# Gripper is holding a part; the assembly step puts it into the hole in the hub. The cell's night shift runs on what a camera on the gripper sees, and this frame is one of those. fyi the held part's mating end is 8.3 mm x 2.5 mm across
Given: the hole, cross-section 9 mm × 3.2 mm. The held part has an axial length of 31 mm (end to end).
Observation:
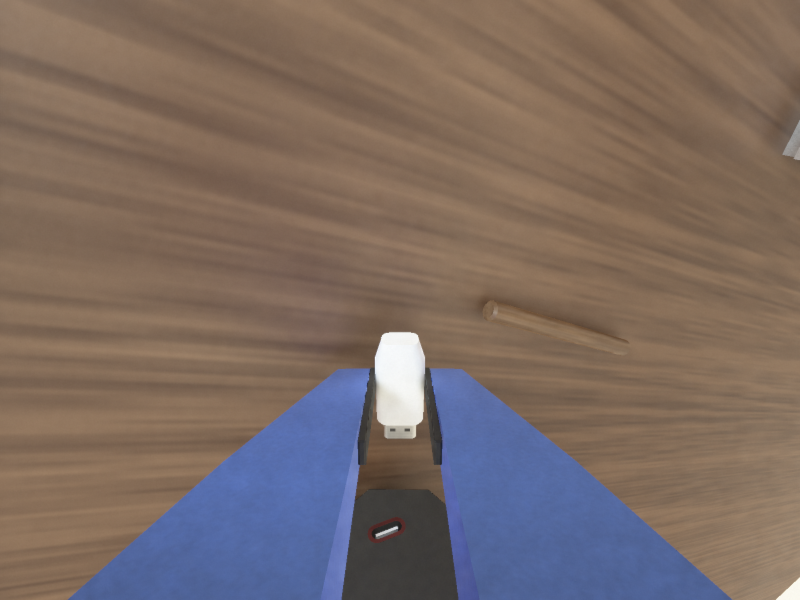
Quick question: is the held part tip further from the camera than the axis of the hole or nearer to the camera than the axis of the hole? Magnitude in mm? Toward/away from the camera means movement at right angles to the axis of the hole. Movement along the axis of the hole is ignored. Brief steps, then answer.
Tip at x=399, y=435, hole at x=386, y=529
Gap along the axis ≈ 32.1 mm
Pushed straight in, it lands at x=400, y=509
Its miss has a component of 19.6 px further from the camera
Scale that way ≈ 3.27 px/mm
Offset = 19.6 / 3.27 = 6.0 mm
Answer: 6.0 mm further
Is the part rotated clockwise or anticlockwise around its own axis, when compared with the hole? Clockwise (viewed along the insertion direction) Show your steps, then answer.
Across its tip, its midline runs from x=384, y=435 to x=415, y=435
Matched to the hole, that would run from x=385, y=440 to x=414, y=430
So it's rolled about 22° clockwise
Answer: Clockwise
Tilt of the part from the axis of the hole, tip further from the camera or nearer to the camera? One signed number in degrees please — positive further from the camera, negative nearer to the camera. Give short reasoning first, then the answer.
Tip at x=399, y=435
30 mm back along its center line: x=399, y=342
If it were straight, that would be at x=399, y=342
The difference has a component of 0.3 px nearer to the camera
At about 2.7 px/mm, that's 0.3 / 2.7 = 0.1 mm
Its rear end leans asin(0.1 / 30) = 0° that way
Answer: 0
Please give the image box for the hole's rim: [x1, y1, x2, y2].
[371, 521, 401, 538]
